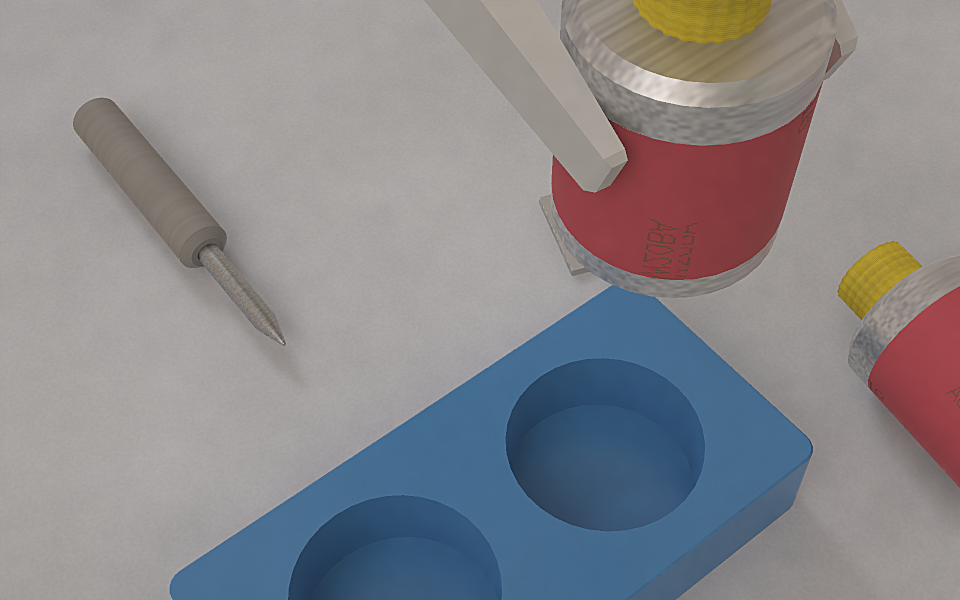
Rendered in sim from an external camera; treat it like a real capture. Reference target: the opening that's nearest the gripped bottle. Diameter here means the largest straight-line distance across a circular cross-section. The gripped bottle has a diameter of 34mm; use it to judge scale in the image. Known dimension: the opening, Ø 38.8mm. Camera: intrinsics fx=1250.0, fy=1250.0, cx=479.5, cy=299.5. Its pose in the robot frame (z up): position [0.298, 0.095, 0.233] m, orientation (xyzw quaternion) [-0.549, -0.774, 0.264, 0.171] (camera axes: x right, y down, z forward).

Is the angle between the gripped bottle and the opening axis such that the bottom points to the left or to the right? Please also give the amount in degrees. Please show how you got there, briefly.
Bottom at (662, 213)
30 mm back along its center line: (688, 69)
If it were straight, that would be at (684, 64)
The difference has a component of 4.4 px to the right
At about 7.7 px/mm, that's 4.4 / 7.7 = 0.6 mm
Its back end leans asin(0.6 / 30) = 1° that way, so its bottom points to the left
Answer: 1 degree left

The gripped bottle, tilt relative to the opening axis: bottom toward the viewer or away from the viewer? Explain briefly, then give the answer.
If it were straight, the gripped bottle would be seen about 41° from end-on
It's seen about 40° from end-on
Its back end leans 41 - 40 = 1° toward the viewer, so its bottom points away from the viewer
Answer: Away

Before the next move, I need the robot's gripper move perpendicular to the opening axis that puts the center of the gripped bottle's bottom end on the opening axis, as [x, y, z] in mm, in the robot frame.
[1.1, -4.8, 0.0]

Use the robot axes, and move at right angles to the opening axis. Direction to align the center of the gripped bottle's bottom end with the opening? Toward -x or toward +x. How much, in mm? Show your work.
Move to the right ≈ -4.9 mm, along [-0.17, 0.99, 0.00]
Move away from the viewer ≈ -0.3 mm, along [-0.99, -0.17, 0.00]
x: -4.9 × -0.17 + -0.3 × -0.99 = 1.1 mm
Answer: 1.1 mm +x

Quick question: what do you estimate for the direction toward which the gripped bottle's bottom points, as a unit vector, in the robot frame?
[-0.02, -0.02, -1.00]
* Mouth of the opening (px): (604, 440)
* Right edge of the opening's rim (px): (704, 454)
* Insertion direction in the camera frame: [0.02, 0.60, 0.80]
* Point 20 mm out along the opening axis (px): (610, 385)
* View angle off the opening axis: 30 degrees
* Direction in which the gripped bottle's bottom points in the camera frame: [0.01, 0.57, 0.82]
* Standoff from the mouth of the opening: 68.5 mm
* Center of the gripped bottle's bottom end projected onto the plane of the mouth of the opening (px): (630, 443)
